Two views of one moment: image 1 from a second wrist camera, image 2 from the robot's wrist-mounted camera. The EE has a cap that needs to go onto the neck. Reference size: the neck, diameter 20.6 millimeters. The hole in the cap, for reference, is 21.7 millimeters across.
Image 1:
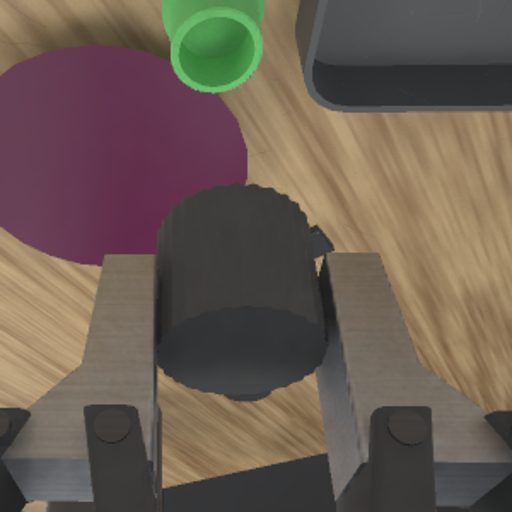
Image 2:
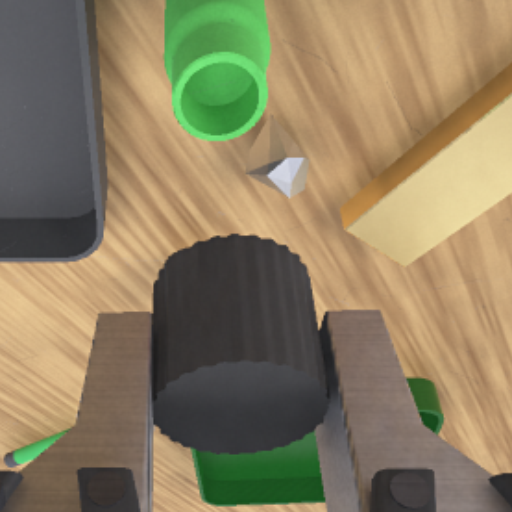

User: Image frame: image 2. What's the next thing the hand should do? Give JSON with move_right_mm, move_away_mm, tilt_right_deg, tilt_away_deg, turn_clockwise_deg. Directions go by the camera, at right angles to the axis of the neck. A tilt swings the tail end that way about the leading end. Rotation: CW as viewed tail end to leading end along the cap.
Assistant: {"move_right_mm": 0.2, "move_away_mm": 0.0, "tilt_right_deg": 0, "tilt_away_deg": 0, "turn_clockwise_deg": 0}
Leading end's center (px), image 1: [232, 239]
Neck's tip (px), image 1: [216, 53]
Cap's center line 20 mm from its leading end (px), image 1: [239, 335]
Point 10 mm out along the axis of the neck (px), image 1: [218, 81]
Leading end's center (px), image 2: [230, 292]
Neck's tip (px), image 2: [219, 100]
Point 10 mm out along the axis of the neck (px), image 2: [221, 128]
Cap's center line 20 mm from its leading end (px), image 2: [237, 392]
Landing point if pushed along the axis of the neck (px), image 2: [218, 100]
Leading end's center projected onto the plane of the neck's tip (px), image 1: [217, 53]
